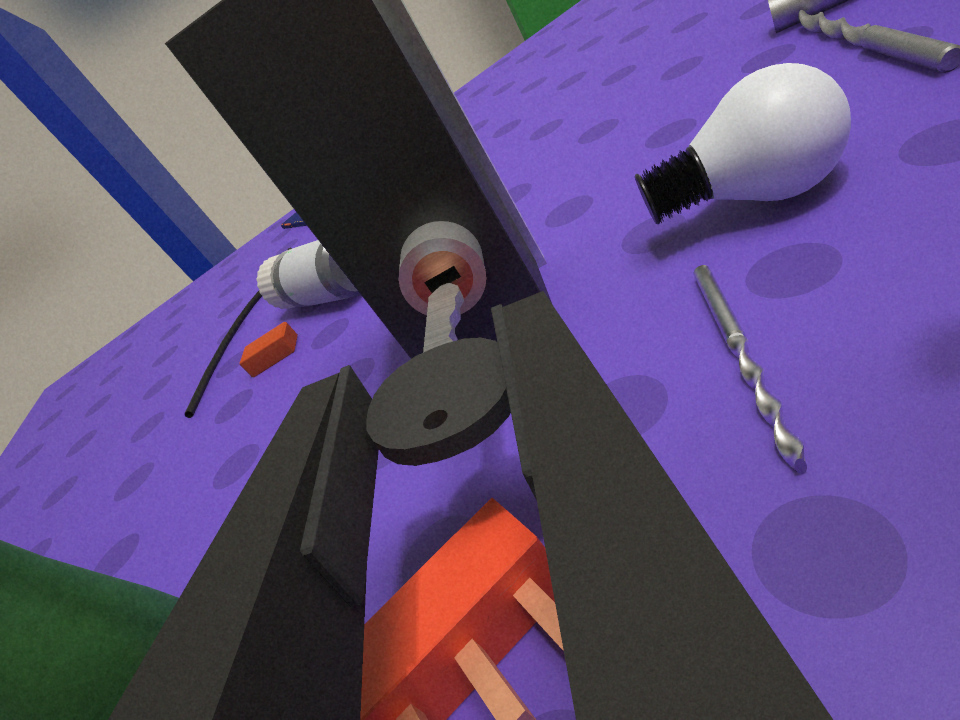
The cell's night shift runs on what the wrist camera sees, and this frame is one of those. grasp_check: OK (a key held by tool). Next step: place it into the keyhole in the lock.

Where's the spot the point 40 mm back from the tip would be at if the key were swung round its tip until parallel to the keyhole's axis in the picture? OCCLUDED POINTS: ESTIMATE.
[454, 404]
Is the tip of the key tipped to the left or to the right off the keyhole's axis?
Right
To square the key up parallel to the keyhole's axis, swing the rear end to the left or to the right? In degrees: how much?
Right, 2.9°
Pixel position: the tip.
[447, 289]
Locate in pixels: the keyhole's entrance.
[442, 279]
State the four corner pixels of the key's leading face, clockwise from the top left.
[439, 286], [448, 282], [454, 292], [445, 296]
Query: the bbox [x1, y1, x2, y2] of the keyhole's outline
[424, 265, 461, 293]
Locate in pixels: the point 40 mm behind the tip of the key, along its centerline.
[441, 410]
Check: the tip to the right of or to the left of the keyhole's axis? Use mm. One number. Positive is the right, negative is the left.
1
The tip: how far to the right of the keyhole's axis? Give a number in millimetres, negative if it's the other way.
1
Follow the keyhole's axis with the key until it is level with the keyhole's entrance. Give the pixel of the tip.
[446, 285]
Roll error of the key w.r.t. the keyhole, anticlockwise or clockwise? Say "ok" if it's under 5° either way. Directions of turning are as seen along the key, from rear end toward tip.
Clockwise
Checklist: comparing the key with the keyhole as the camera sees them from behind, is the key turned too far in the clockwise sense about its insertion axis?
Yes
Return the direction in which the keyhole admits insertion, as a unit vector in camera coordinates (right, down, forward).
[-0.07, -0.54, 0.84]
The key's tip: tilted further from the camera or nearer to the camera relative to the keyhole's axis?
Nearer
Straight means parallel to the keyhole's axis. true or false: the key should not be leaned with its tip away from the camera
false
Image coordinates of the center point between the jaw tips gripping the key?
[434, 363]
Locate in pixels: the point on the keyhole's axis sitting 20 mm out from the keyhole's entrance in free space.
[445, 326]
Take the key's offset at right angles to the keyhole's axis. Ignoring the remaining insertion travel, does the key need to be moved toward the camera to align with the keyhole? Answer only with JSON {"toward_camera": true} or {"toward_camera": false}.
{"toward_camera": true}
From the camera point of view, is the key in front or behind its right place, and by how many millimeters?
Behind, 1 mm
